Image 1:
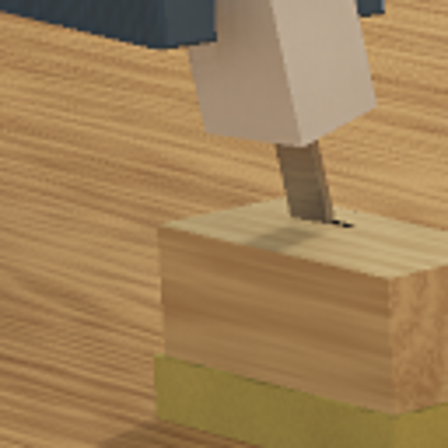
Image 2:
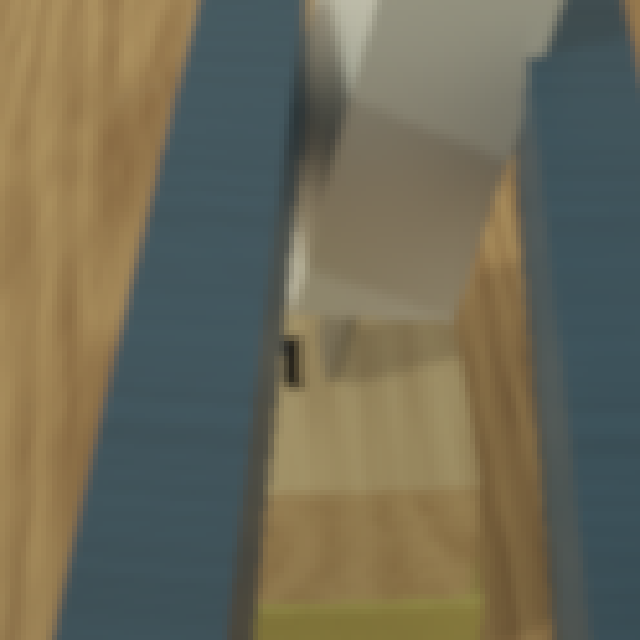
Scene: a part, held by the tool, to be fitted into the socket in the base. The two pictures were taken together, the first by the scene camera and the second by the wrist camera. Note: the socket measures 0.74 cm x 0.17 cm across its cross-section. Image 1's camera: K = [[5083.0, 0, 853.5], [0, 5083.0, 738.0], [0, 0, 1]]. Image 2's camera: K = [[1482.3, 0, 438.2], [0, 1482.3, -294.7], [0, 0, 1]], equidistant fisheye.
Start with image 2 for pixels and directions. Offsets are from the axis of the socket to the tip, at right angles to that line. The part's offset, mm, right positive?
3.3 mm

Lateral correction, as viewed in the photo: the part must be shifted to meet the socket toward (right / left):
Left

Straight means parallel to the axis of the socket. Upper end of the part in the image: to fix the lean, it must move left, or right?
left

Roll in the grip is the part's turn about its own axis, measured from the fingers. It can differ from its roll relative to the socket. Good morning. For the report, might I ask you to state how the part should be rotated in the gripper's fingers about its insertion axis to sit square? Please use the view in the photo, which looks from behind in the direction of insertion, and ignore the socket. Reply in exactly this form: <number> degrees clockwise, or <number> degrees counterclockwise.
10.9 degrees clockwise

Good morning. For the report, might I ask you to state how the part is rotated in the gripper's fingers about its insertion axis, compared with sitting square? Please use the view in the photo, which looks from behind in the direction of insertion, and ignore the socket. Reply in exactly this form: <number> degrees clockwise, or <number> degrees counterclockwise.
10.9 degrees counterclockwise
